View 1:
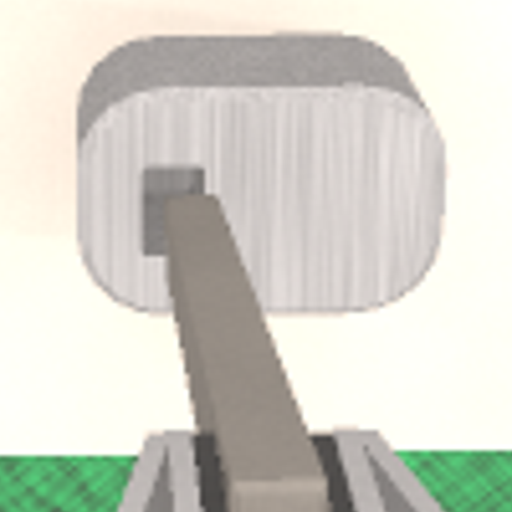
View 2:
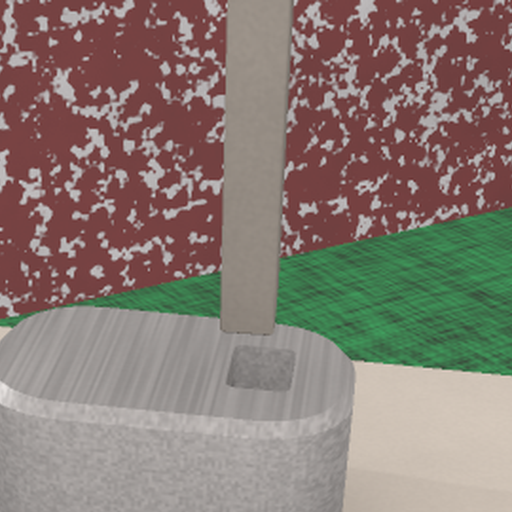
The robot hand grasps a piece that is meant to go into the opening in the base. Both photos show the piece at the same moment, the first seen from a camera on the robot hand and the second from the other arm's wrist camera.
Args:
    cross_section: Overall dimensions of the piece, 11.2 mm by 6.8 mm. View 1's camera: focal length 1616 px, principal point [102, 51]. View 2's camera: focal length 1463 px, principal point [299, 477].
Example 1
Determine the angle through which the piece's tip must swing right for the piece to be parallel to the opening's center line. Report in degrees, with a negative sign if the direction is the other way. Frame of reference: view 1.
2
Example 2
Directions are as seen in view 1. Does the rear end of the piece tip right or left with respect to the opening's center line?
Right
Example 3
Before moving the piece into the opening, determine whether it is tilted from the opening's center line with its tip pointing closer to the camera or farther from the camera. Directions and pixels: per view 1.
Farther
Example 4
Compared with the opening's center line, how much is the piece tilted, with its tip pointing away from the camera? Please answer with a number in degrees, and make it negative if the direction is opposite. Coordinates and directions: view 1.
12
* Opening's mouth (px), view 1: [172, 211]
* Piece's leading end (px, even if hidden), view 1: [192, 238]
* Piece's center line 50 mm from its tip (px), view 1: [229, 369]
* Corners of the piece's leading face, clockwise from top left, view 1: [168, 200], [213, 197], [216, 276], [171, 278]
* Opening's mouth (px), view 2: [261, 367]
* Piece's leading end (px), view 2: [249, 311]
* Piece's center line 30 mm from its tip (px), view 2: [257, 96]
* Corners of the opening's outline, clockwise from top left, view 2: [235, 344], [297, 350], [289, 392], [224, 386]
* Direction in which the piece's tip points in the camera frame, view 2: [-0.05, 0.74, 0.67]
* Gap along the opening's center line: 7.9 mm
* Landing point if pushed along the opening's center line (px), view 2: [246, 366]
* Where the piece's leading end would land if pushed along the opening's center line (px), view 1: [188, 211]
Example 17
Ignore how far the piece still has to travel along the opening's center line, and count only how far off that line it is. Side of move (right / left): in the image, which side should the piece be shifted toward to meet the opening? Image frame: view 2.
Right
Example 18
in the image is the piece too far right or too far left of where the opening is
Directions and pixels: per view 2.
too far left
